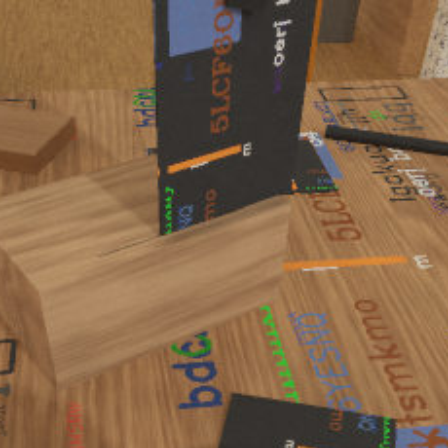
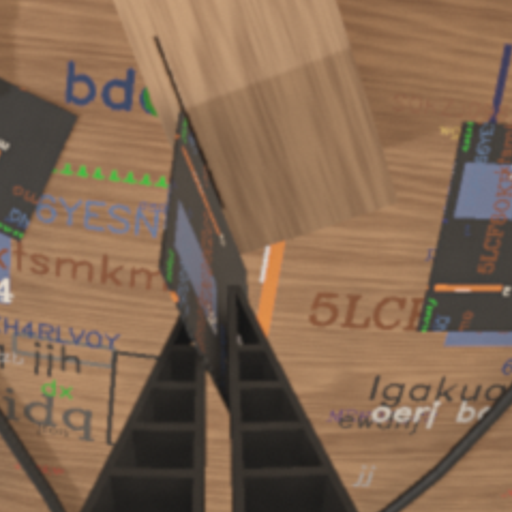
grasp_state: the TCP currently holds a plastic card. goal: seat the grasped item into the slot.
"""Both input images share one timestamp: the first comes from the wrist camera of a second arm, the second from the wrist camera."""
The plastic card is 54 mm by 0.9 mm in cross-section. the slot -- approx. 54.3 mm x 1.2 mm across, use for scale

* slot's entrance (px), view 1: x=173, y=230
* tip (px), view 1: x=228, y=211
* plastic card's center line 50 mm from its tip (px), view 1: x=238, y=39
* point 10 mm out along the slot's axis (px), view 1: x=172, y=200
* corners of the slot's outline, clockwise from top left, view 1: x=100, y=253, x=237, y=207, x=239, y=208, x=102, y=255
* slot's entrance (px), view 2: x=189, y=126
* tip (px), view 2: x=213, y=194
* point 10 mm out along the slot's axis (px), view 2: x=188, y=139
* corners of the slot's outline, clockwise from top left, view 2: x=154, y=41, x=158, y=40, x=222, y=205, x=218, y=207
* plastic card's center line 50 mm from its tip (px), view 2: x=213, y=284
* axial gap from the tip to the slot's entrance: 0.1 mm
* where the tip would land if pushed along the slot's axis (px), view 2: x=213, y=193
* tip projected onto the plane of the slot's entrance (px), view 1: x=228, y=212
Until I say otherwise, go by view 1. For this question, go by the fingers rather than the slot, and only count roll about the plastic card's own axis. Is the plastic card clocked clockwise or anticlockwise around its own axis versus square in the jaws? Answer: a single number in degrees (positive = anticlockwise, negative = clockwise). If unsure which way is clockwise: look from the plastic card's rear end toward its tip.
+19.9
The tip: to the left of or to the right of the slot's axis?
right
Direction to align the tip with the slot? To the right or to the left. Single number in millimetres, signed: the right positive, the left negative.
-18.1
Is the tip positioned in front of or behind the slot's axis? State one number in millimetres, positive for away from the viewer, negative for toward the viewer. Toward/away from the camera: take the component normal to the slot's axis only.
+11.9
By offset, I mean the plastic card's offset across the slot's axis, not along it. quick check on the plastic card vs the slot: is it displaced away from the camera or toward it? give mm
away from the camera, 11.9 mm
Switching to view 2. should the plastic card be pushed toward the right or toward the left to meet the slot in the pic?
toward the left
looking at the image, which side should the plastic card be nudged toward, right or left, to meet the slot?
left
